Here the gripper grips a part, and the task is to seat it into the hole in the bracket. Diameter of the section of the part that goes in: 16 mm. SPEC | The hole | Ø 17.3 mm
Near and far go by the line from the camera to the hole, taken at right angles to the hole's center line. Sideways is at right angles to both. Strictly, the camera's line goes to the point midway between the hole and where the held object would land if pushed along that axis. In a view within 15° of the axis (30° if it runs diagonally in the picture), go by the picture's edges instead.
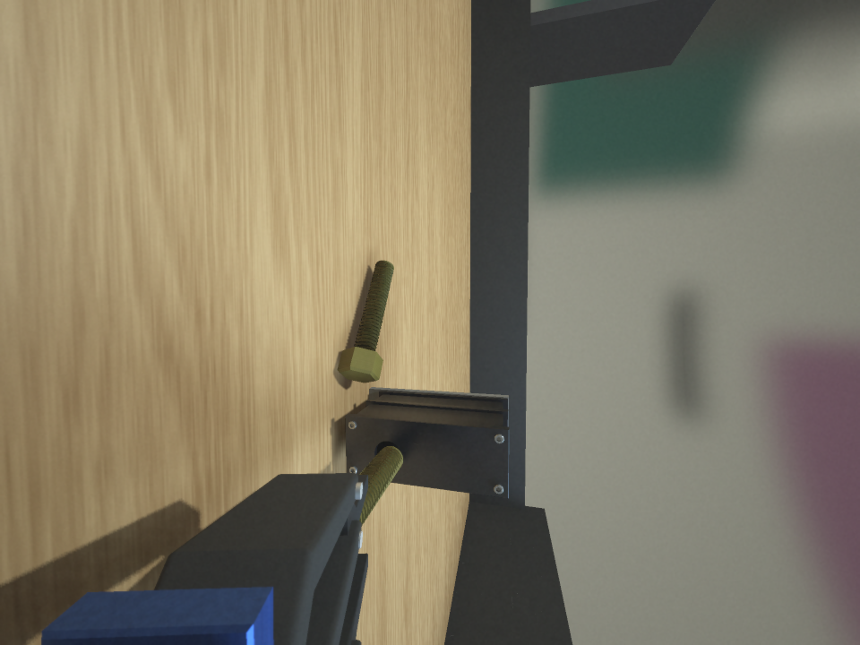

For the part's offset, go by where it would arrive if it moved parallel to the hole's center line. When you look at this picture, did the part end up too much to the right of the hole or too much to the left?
right
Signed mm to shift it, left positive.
3.0 mm
